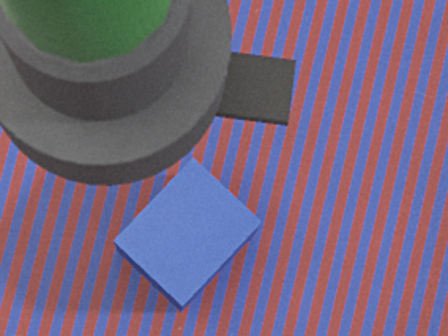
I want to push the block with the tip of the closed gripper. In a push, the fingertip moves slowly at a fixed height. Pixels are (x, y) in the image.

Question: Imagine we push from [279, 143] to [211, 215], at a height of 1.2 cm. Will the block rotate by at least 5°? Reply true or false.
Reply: false
